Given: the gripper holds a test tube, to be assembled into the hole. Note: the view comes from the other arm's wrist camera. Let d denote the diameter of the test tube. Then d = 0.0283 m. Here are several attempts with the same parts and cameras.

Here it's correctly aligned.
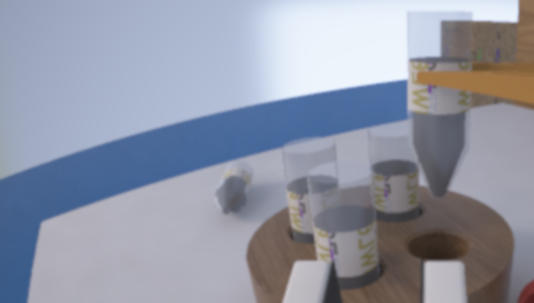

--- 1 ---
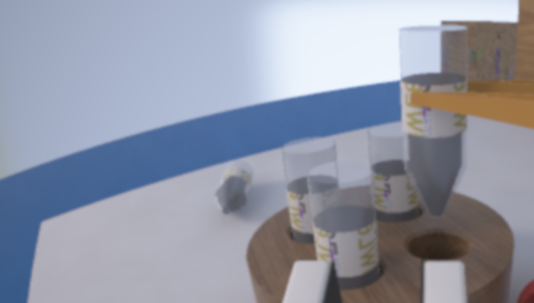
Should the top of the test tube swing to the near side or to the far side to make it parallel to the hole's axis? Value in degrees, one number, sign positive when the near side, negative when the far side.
-3
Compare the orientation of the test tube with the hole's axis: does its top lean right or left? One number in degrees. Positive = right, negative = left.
-1
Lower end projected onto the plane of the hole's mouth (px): x=436, y=249
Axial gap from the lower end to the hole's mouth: 19 mm

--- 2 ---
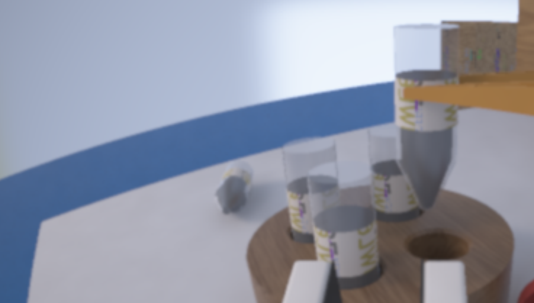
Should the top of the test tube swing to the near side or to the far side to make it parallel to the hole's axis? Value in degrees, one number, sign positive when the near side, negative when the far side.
-3
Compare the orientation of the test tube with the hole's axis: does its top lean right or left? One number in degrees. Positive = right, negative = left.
0
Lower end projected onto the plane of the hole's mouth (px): x=427, y=241
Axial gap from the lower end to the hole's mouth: 20 mm
